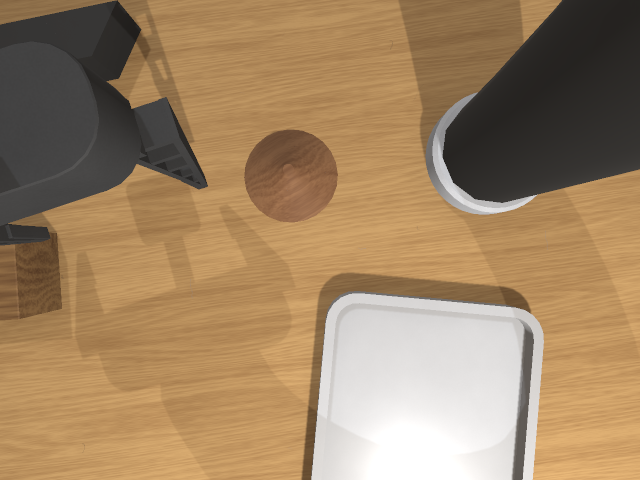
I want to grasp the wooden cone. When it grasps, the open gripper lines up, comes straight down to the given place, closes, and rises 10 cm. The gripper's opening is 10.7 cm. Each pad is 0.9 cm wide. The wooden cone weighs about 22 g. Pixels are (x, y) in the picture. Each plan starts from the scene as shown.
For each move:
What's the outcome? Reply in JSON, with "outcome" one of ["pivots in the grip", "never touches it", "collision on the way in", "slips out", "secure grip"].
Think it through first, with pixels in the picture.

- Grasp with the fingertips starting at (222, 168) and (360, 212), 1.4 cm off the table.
Way in: clear.
The fingers overlap it by 0.6 cm from their tips.
They meet a corner or a slope.
That's too steep for friction to hold.
Answer: {"outcome": "slips out"}

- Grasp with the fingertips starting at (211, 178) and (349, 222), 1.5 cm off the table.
Way in: clear.
Between the pads: nothing. They close 0.2 cm short of it.
Answer: {"outcome": "never touches it"}
